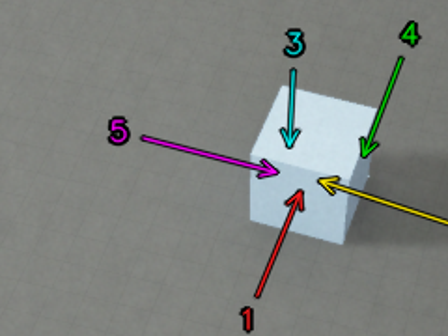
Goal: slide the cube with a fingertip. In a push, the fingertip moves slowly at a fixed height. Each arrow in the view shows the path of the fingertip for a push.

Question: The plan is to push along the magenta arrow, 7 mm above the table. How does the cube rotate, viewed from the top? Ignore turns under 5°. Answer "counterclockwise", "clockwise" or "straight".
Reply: straight

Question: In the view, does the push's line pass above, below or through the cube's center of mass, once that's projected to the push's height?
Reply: Through it

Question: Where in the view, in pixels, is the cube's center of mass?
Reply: (312, 165)

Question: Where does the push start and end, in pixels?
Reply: From (143, 138) to (275, 172)
